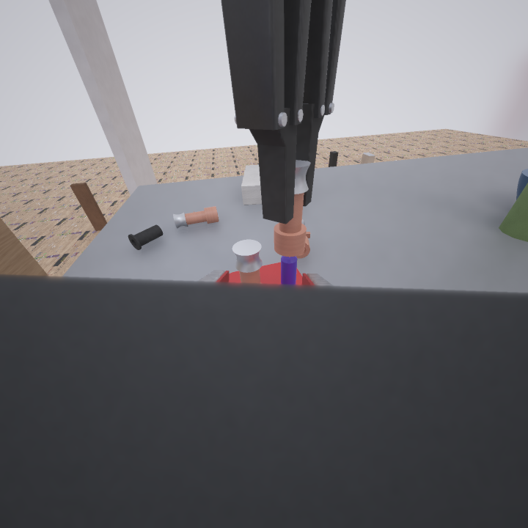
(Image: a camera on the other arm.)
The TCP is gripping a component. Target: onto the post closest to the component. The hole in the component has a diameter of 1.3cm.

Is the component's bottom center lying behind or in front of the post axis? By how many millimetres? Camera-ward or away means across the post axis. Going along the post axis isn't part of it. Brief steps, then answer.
Bottom at (289, 248), post at (289, 256)
Gap along the axis ≈ 8.6 mm
Pushed straight on, it lands at (289, 258)
Its miss has a component of 2.0 px toward the viewer
Scale that way ≈ 0.81 px/mm
Offset = 2.0 / 0.81 = 2.5 mm
So: 2.5 mm in front
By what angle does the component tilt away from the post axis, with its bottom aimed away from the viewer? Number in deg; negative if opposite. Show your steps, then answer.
Bottom at (289, 248)
20 mm back along its center line: (290, 222)
If it were straight, that would be at (289, 222)
The difference has a component of 0.3 px away from the viewer
At about 0.72 px/mm, that's 0.3 / 0.72 = 0.4 mm
Its tail end leans asin(0.4 / 20) = 1° that way, so its bottom points toward the viewer
So: -1
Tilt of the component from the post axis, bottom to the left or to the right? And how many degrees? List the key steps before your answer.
Bottom at (289, 248)
20 mm back along its center line: (290, 222)
If it were straight, that would be at (289, 222)
The difference has a component of 0.3 px to the right
At about 1.56 px/mm, that's 0.3 / 1.56 = 0.2 mm
Its tail end leans asin(0.2 / 20) = 1° that way, so its bottom points to the left
So: 1 degree left
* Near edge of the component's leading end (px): (289, 257)
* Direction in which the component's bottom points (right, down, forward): [0.03, 0.80, 0.60]
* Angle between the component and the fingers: 1 degree
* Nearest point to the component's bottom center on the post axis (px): (289, 246)
